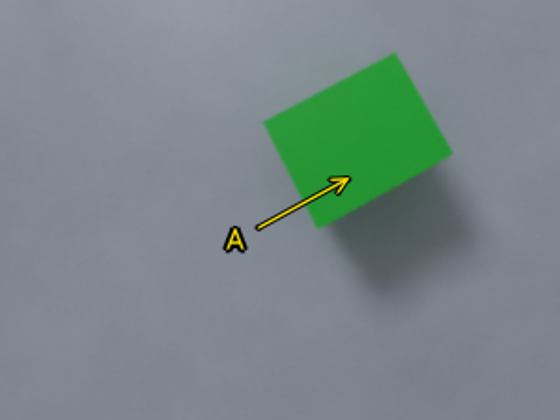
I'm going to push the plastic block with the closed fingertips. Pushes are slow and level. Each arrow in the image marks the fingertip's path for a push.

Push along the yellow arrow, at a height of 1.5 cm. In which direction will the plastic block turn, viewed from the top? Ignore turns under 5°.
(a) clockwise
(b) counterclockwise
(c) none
b

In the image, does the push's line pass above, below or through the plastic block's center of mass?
Below it

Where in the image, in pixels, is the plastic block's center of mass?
[358, 146]

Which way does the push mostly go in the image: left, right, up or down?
right
